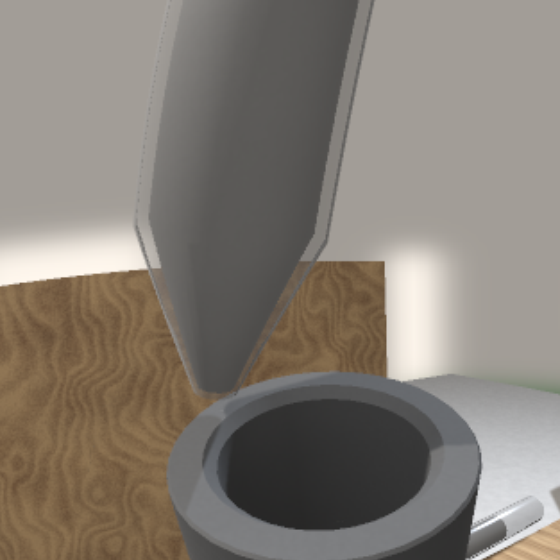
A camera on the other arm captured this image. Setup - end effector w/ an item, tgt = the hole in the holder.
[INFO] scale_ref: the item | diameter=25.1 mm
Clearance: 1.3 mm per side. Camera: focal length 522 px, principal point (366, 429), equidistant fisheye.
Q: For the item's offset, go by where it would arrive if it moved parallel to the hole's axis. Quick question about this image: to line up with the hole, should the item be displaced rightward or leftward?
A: It should be displaced rightward.

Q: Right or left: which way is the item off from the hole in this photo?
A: It's off to the left.

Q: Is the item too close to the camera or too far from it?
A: Too far

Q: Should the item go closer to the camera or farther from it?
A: Closer

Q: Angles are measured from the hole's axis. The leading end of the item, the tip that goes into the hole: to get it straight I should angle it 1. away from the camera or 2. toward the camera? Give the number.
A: 1

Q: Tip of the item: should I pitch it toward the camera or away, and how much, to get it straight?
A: Away, 5°

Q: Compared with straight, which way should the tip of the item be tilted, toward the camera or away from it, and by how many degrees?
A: Away from the camera, 5°

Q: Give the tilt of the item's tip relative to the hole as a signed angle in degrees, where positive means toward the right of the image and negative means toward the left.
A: -12°

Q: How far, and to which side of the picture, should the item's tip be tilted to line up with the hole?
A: 12° to the right
